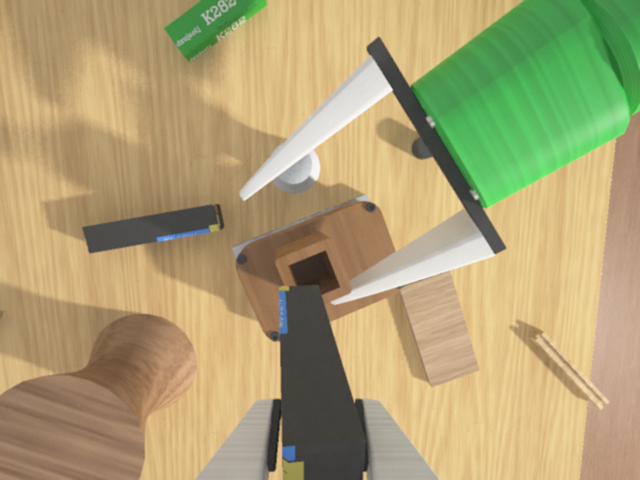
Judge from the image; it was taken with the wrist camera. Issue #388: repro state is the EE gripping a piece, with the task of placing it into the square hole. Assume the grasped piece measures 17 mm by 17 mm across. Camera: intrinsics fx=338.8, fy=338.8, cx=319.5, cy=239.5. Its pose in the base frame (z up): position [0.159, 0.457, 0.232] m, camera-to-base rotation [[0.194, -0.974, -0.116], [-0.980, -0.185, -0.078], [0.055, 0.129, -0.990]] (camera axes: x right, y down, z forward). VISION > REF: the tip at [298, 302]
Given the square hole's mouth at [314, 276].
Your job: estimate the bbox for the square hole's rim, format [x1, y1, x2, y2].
[287, 250, 340, 303]
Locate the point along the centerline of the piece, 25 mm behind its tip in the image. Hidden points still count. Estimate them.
[303, 332]
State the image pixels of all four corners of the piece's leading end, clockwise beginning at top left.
[281, 287], [315, 286], [315, 317], [281, 318]
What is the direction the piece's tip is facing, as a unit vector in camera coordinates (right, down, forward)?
[-0.12, -0.27, 0.96]
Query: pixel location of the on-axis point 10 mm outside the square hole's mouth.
[316, 281]
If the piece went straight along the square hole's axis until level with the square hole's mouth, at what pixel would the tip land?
[297, 295]
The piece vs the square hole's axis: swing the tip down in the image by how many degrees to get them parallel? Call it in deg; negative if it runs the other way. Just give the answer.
+10
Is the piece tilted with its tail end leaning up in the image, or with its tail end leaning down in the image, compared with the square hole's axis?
down
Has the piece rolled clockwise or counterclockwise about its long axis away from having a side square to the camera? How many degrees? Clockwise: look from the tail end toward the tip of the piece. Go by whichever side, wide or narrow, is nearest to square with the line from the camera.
8° clockwise
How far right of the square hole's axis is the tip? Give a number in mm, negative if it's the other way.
-8
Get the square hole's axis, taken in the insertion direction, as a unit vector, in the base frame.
[-0.04, 0.06, -1.00]
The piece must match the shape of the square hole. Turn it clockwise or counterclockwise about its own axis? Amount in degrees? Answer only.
21° counterclockwise
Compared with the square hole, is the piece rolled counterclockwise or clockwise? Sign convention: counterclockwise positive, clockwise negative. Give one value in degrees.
-21
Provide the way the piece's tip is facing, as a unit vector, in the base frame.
[0.12, 0.10, -0.99]
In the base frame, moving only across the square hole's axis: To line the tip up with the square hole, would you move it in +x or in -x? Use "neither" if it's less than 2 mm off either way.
+x
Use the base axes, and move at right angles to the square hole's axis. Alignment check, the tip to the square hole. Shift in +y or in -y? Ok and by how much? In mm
6 mm -y
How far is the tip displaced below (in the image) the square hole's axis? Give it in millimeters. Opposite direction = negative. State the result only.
+9
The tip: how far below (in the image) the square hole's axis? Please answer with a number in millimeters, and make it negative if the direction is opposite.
+9
